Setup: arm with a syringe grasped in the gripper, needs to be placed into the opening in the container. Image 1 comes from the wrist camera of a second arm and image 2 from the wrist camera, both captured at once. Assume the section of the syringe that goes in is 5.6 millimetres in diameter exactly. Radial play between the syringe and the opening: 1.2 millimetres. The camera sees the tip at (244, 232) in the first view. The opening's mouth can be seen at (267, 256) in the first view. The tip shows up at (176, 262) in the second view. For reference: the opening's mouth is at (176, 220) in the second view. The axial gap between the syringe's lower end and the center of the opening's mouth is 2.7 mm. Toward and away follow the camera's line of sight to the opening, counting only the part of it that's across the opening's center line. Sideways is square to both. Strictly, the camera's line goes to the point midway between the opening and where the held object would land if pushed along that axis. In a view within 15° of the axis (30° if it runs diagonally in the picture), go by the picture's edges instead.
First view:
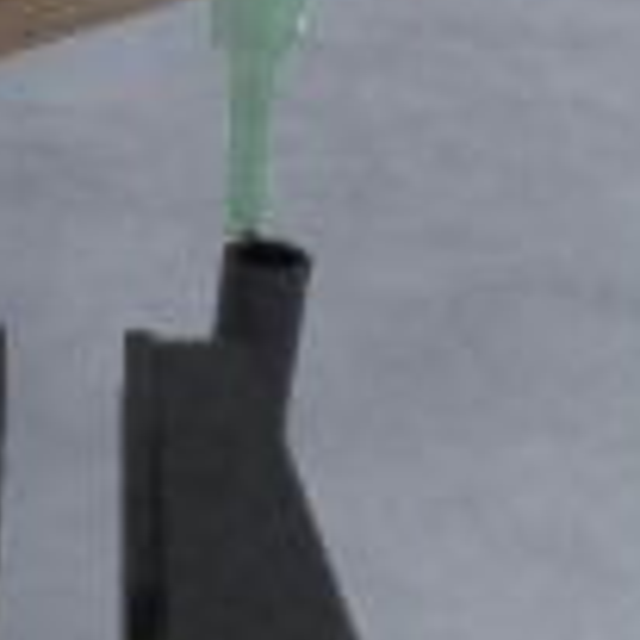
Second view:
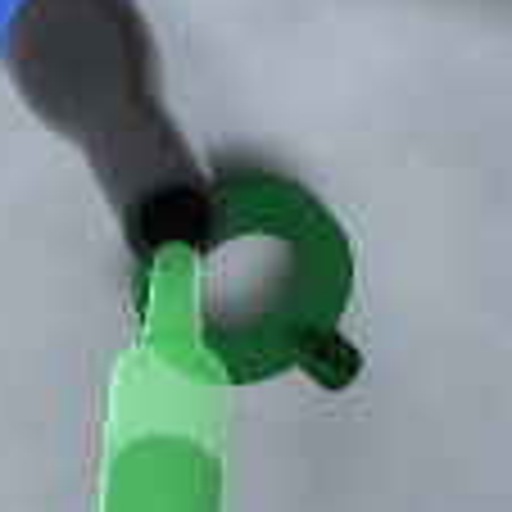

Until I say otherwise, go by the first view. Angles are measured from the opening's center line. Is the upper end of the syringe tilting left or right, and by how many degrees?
Left, 4.9 degrees
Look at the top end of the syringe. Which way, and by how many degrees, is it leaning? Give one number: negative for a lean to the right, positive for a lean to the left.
+4.9°
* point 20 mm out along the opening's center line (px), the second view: (233, 321)
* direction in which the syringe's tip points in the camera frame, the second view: [0.02, -0.65, 0.76]
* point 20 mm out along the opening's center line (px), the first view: (292, 96)
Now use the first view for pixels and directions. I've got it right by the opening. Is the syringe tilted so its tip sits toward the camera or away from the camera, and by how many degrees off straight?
Tip toward the camera, 16.2°
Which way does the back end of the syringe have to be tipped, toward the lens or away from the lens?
Toward the lens
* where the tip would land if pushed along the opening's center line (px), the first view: (241, 252)
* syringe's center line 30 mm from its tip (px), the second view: (167, 433)
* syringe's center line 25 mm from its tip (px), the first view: (257, 16)
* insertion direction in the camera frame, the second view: [-0.27, -0.62, 0.74]
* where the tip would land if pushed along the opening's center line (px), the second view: (169, 249)
